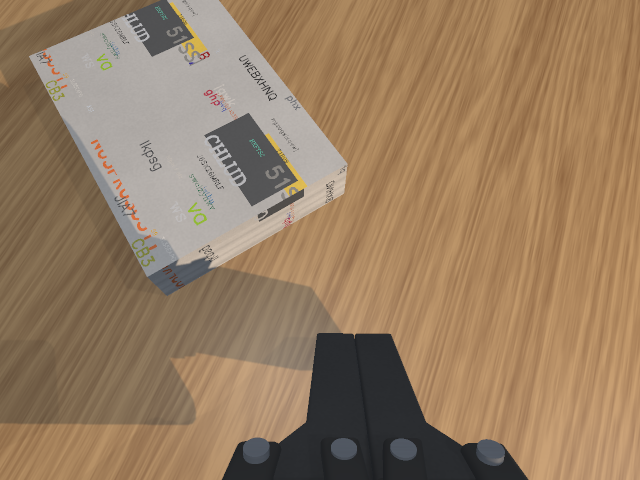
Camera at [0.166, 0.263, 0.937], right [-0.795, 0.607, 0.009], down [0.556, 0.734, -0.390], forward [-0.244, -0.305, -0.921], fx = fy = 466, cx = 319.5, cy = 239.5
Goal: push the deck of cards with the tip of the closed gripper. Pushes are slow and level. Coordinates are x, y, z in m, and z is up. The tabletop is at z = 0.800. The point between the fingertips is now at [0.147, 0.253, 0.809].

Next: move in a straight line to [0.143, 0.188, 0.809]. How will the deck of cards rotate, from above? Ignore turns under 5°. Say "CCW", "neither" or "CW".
neither
